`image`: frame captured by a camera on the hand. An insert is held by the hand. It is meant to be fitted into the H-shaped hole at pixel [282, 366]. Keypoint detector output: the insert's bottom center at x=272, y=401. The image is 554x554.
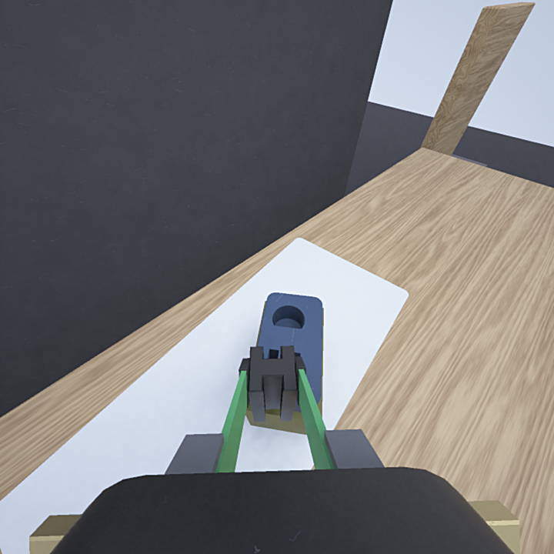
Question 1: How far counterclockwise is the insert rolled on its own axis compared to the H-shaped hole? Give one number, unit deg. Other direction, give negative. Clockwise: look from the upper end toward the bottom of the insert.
+10

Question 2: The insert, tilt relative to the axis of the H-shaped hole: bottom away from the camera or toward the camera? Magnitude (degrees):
Toward, 5°

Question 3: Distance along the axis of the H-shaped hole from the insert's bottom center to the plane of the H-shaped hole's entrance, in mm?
Hard to tell at this size: probably 0 to 25 mm. A closer look would help.
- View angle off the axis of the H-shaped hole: 19°

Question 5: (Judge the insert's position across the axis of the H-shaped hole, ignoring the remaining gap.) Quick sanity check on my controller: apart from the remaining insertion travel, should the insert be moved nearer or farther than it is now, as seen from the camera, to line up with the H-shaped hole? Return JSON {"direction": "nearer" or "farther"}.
{"direction": "farther"}

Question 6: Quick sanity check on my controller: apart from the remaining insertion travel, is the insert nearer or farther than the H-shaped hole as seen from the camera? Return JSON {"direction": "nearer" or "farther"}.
{"direction": "nearer"}
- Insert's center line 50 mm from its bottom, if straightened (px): x=272, y=385
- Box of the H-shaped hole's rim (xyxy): [263, 349, 300, 385]
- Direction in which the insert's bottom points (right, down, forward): [0.00, 0.69, 0.73]

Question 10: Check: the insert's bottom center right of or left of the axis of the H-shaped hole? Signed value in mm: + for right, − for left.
-8

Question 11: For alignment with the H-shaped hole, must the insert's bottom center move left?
No
